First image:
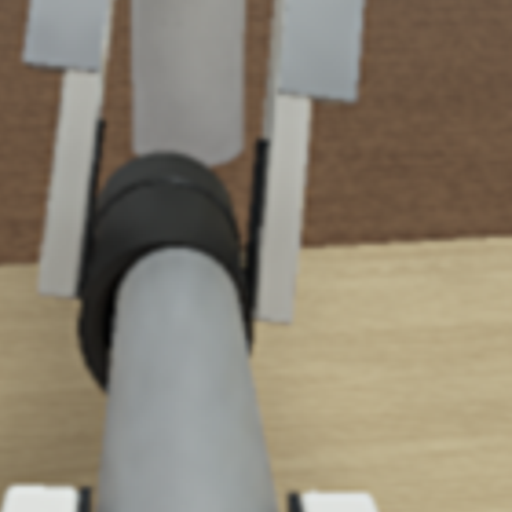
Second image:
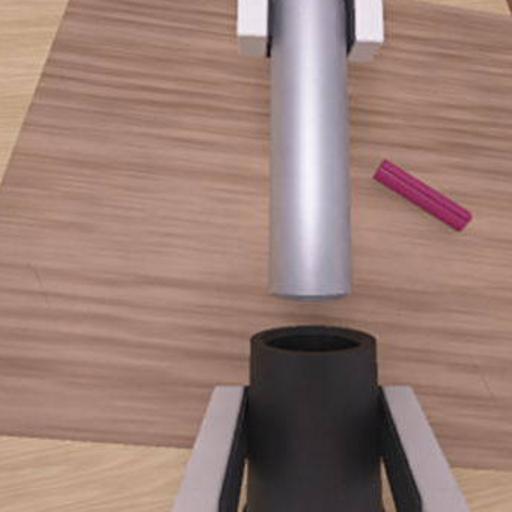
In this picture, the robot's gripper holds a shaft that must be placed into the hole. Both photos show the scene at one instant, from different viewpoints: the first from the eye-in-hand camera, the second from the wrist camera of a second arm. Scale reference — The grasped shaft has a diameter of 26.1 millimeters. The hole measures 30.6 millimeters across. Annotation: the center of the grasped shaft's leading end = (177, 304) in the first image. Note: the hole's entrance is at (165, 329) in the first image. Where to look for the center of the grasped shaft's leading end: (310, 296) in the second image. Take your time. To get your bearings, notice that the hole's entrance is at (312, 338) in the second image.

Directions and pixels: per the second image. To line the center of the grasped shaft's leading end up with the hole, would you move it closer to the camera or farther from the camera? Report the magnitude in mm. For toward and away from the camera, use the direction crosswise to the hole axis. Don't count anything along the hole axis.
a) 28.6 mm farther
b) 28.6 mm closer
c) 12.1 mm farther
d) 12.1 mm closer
c
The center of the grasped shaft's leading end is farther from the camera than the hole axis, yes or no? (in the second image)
No
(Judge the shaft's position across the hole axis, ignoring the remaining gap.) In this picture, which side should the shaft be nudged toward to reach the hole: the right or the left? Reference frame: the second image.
It should be nudged toward the right.
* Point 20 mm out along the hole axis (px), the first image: (166, 370)
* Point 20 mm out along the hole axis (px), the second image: (312, 274)
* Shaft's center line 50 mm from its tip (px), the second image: (309, 138)
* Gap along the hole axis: 14.6 mm
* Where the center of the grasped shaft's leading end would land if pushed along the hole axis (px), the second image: (310, 347)
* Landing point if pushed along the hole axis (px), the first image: (176, 279)
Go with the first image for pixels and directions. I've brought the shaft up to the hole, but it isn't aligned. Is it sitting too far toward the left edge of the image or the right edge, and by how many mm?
The right edge, 2.9 mm
